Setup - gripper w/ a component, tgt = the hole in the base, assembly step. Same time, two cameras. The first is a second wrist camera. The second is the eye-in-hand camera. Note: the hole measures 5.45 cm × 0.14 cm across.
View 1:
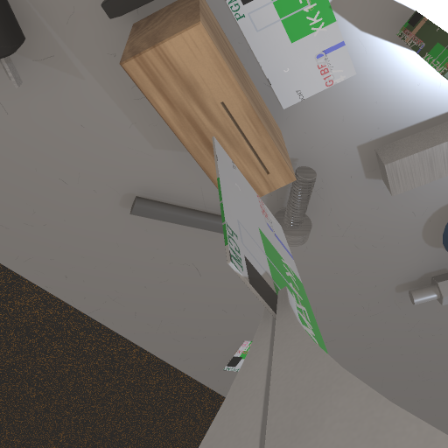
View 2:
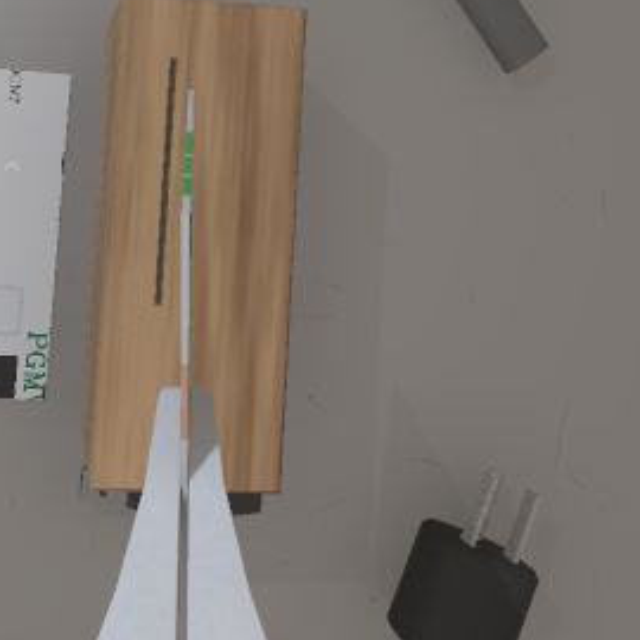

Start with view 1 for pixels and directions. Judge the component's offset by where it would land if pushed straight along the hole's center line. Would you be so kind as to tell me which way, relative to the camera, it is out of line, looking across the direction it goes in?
Toward the camera

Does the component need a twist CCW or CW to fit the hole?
It needs a 4° twist CW.

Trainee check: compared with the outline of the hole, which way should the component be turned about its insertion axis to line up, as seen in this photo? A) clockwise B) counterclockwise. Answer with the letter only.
A

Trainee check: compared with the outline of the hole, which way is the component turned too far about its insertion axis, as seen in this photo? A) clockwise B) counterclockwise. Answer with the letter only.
B

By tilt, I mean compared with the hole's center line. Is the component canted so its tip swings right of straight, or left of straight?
Left

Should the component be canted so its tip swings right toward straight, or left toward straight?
Right

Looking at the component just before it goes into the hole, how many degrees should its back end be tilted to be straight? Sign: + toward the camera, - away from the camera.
-14°

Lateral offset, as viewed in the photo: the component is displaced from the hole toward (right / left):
Left
